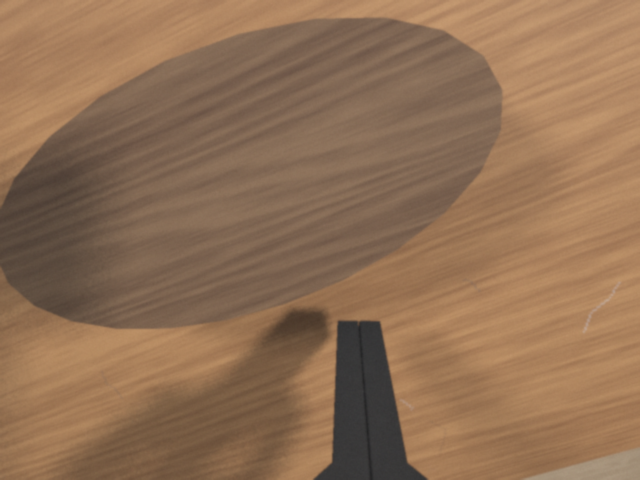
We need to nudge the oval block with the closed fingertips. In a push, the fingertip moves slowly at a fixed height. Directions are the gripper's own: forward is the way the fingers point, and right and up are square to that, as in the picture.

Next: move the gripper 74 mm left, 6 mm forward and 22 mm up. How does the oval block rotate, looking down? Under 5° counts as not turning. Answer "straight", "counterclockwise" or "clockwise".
clockwise
